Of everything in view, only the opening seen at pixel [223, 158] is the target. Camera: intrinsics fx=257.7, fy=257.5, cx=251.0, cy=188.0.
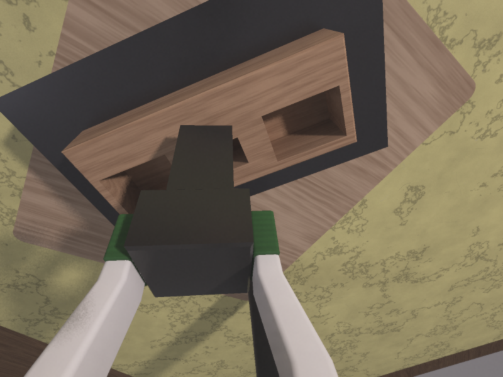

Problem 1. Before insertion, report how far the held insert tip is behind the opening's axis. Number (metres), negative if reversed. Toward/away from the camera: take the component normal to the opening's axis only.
-0.019
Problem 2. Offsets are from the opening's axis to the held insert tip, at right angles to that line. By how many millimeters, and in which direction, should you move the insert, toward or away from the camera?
19 mm away from the camera
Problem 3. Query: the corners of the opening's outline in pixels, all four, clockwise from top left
(196, 153), (237, 137), (248, 162), (210, 177)
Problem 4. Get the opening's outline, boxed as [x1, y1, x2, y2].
[196, 137, 248, 177]
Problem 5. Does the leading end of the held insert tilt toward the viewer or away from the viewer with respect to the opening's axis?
Toward
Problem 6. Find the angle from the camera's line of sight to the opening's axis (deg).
29
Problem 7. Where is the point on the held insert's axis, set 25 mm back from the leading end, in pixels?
(205, 168)
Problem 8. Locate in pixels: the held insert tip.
(207, 140)
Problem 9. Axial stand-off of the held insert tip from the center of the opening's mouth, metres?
0.012 m
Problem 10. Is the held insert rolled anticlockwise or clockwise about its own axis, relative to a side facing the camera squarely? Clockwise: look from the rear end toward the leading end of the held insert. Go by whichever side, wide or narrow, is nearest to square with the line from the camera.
Anticlockwise
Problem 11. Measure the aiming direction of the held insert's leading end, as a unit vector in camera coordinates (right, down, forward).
[-0.07, -0.73, 0.68]
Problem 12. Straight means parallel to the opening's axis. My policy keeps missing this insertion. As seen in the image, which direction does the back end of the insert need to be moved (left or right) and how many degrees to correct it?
Right, 2 degrees
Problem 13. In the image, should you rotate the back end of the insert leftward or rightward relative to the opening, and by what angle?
Rightward, 2°
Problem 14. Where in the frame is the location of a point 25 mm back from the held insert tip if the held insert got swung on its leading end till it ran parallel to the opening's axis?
(206, 161)
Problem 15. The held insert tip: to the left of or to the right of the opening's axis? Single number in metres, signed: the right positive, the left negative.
-0.010
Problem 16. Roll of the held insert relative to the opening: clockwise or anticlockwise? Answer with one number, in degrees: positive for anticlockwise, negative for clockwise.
-22
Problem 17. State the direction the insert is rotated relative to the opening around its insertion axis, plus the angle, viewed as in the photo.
clockwise, 22°
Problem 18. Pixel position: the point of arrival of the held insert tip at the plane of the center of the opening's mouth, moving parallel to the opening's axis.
(208, 131)
